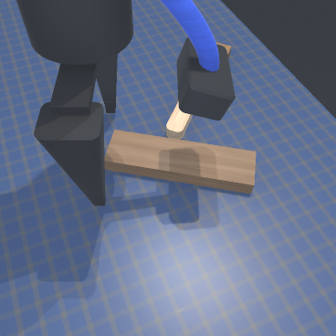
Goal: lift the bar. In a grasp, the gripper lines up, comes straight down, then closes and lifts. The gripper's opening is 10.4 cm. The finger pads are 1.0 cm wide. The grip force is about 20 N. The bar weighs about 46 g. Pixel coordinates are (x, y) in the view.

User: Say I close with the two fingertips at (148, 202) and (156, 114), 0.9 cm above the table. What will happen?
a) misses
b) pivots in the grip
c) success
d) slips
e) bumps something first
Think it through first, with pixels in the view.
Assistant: Way in: clear.
The fingers overlap it by 0.5 cm from their tips.
Width at the pads: 3.9 cm
Once gripped, the pads press on it about 10° from head-on.
Weight: about 46 g
Center of mass: (180, 160), 2.6 cm horizontally from the middle of where it's gripped
The pads can hold that.
Answer: c
